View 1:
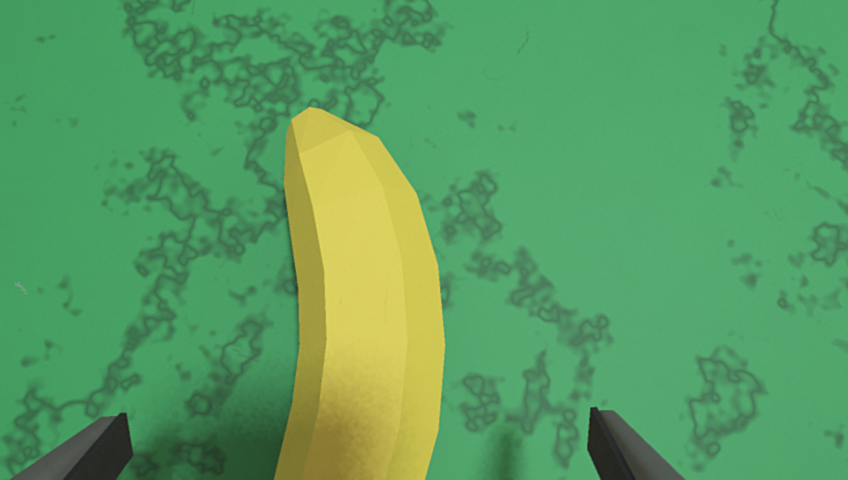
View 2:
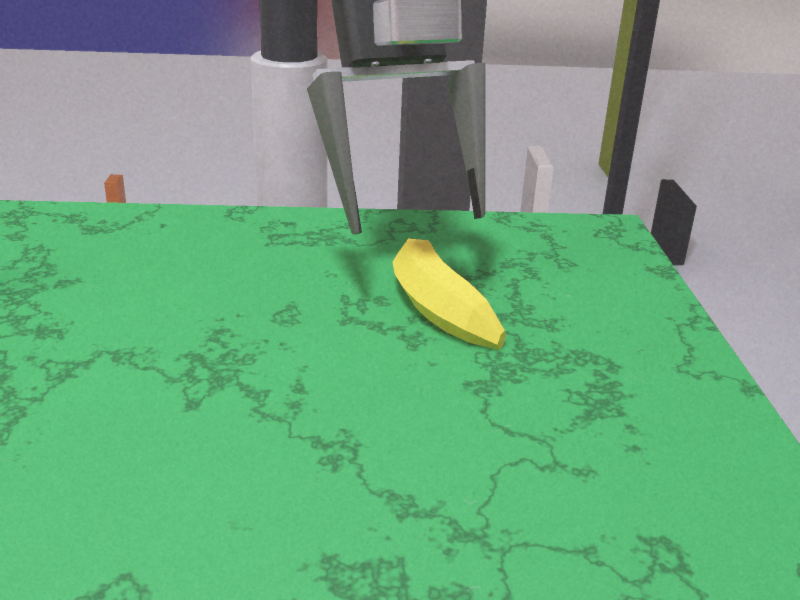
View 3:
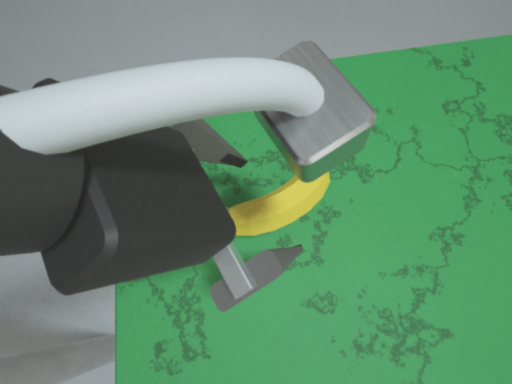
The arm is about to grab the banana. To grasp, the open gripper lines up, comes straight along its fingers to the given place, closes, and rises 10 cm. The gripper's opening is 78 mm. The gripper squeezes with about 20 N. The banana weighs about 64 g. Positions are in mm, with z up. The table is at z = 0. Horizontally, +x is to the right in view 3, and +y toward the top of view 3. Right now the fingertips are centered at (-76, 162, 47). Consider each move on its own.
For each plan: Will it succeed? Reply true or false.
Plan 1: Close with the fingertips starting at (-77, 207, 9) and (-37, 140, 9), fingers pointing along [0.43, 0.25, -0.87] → true
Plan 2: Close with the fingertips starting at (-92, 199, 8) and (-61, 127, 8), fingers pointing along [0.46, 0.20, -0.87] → true
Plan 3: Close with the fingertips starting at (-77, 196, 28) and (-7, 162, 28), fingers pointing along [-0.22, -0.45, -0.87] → false
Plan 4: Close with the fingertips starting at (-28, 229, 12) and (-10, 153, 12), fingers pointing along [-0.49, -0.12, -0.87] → false
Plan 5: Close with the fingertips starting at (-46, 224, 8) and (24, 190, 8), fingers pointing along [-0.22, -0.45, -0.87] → false
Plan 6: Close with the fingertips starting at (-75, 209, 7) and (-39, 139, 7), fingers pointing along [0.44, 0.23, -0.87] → true
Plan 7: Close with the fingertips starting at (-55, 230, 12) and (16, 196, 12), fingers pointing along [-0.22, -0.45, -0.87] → false
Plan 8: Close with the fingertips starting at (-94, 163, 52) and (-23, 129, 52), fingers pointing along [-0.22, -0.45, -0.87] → false
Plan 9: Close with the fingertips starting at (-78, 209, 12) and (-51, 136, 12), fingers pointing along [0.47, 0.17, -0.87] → true
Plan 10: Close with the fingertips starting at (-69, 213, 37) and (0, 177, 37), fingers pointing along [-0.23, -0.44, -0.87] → false
